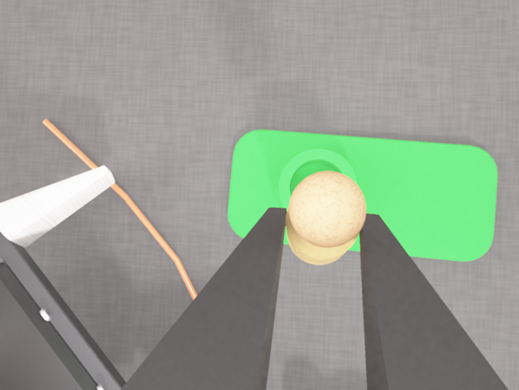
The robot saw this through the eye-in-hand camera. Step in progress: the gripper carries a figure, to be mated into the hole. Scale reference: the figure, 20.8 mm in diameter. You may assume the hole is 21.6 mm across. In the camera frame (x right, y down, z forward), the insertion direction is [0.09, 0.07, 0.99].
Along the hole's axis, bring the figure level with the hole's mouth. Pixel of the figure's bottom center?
[316, 232]
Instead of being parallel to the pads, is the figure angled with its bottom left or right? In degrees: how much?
left, 1°
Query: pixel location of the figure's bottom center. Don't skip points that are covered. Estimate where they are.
[318, 232]
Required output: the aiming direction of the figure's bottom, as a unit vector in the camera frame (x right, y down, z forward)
[0.07, 0.21, 0.97]
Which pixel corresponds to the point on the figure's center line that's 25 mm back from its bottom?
[323, 220]
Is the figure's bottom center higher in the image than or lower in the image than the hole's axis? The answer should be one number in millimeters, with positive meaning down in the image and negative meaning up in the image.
17.0
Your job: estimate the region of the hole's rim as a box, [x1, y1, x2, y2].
[289, 159, 346, 215]
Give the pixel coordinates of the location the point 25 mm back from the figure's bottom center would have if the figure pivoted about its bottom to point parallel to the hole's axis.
[321, 233]
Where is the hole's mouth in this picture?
[317, 187]
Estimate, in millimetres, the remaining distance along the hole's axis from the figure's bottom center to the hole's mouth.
Can't tell exactly when looking along the axis: about 23 to 43 mm. A look from the side would help.
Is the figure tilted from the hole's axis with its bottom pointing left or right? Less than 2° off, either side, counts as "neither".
neither
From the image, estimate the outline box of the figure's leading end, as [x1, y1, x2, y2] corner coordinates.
[288, 202, 349, 263]
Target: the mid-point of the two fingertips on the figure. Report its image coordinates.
[322, 215]
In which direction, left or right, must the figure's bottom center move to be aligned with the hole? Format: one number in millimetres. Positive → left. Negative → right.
-0.7
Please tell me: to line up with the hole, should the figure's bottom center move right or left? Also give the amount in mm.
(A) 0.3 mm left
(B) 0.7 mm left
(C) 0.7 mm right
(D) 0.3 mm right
C
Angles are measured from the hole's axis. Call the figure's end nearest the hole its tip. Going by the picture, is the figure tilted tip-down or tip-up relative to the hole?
tip-down
